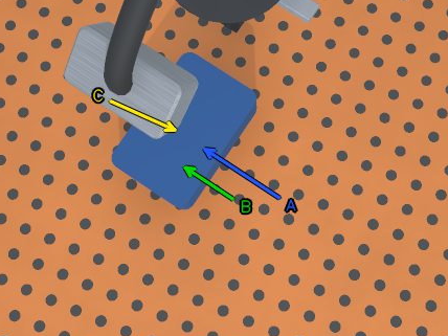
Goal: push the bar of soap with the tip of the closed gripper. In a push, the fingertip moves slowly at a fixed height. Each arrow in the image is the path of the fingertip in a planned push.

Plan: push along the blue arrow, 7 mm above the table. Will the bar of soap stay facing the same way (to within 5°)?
Yes

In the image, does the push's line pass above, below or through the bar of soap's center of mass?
Through it

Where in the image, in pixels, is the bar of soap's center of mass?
[187, 132]

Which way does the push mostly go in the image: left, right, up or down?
left

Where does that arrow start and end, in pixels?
From [279, 197] to [205, 149]
